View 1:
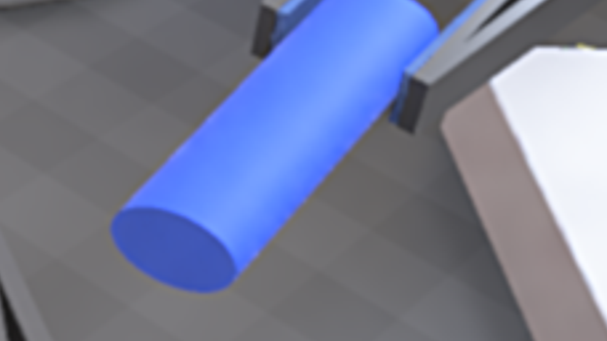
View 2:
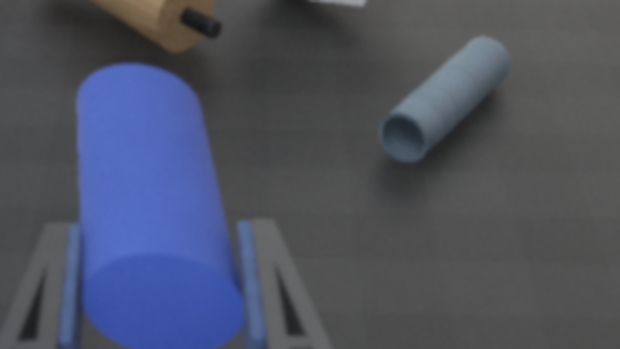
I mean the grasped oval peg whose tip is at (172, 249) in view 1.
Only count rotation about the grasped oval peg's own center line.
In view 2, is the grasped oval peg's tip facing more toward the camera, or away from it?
Away
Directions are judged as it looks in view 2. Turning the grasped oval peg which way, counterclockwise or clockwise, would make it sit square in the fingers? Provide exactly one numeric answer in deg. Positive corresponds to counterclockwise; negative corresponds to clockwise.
16
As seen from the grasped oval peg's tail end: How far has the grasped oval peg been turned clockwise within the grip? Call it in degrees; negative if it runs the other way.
16
